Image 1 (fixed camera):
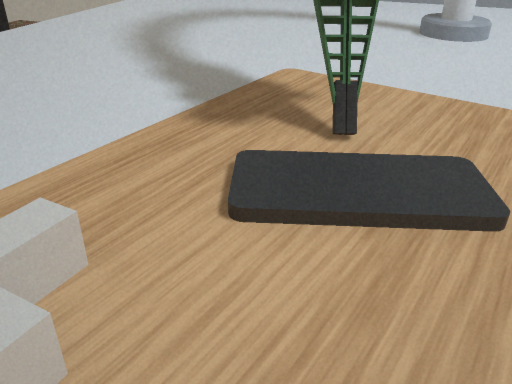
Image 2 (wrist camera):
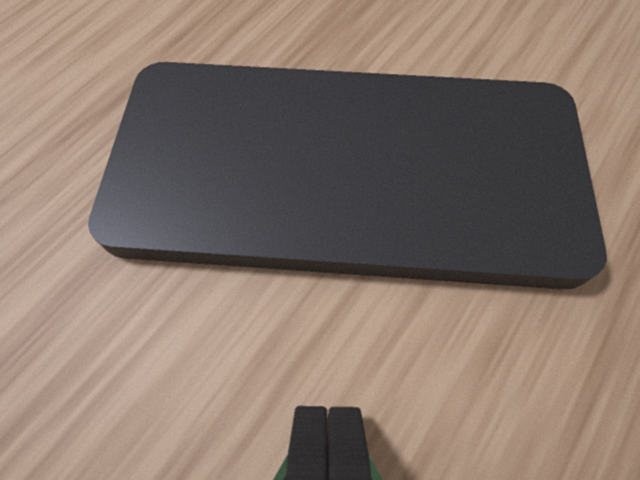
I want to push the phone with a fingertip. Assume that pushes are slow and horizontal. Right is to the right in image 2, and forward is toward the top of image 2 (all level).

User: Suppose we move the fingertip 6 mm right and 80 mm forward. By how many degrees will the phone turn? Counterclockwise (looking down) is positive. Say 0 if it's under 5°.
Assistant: 0

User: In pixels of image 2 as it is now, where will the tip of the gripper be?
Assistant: (345, 146)

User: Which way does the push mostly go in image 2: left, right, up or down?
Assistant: up
